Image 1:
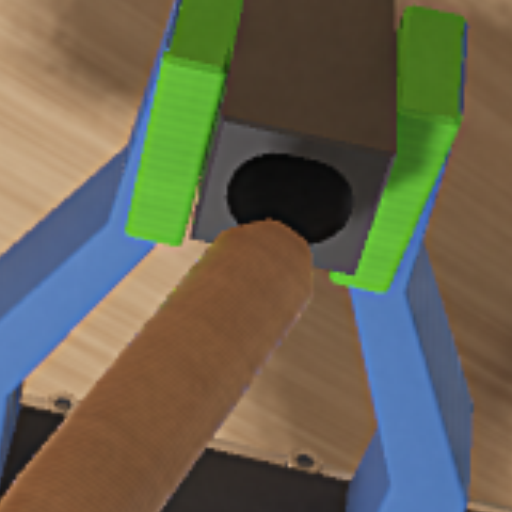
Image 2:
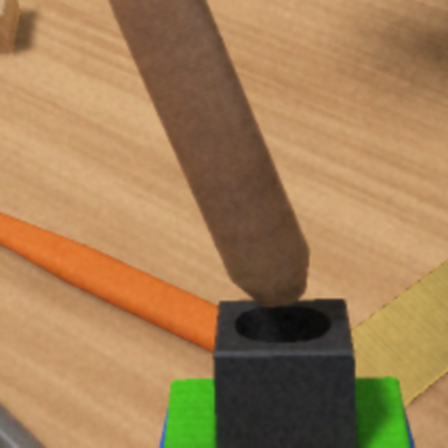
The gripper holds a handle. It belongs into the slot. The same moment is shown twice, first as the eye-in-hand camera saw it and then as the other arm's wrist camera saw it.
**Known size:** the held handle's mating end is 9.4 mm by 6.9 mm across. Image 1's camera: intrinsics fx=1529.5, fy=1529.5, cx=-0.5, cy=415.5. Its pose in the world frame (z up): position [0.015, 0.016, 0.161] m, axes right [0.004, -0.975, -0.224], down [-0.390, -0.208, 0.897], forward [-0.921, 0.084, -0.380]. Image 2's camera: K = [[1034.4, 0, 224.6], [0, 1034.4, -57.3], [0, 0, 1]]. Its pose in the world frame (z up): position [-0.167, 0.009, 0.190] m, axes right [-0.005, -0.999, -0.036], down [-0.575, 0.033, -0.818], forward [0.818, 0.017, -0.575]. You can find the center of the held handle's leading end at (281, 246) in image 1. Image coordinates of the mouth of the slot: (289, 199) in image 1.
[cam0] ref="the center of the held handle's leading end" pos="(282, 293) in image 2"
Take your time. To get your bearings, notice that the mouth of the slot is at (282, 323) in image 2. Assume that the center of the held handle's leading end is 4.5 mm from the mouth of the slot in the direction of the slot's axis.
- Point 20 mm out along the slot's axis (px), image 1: (276, 331)
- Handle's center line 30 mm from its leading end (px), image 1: (111, 465)
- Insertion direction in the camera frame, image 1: [0.20, -0.60, 0.77]
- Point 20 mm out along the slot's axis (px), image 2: (277, 148)
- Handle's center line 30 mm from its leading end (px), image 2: (178, 50)
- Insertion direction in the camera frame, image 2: [0.03, 0.99, 0.12]
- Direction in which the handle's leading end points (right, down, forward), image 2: [0.37, 0.90, 0.23]
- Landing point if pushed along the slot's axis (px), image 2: (283, 332)
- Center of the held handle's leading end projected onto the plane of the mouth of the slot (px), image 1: (284, 219)
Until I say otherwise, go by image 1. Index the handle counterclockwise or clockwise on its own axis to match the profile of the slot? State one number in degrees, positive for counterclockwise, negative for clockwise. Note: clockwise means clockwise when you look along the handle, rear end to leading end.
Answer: 16
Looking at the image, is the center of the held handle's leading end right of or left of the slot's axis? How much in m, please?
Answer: 0.000 m
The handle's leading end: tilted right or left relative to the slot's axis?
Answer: Right
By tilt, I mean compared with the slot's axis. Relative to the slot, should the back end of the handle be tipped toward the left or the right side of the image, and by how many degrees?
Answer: Toward the right side, 20 degrees
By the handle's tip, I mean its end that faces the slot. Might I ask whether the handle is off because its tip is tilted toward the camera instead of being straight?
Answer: Yes
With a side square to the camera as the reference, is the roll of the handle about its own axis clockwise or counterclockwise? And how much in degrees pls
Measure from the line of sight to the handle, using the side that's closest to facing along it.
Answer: Counterclockwise, 1°
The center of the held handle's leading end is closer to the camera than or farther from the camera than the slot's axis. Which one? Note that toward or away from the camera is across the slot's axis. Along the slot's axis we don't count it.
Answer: Farther
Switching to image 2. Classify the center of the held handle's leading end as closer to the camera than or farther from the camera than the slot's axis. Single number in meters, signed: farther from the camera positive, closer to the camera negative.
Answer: -0.002
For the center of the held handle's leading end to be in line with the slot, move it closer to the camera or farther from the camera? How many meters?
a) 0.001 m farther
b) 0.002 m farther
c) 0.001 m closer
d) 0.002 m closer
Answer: b
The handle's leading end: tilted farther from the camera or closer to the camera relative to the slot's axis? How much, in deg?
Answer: Farther, 8°
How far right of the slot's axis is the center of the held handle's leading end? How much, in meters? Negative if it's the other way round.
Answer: 0.000
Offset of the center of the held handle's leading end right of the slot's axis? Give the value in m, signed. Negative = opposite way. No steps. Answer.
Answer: 0.000
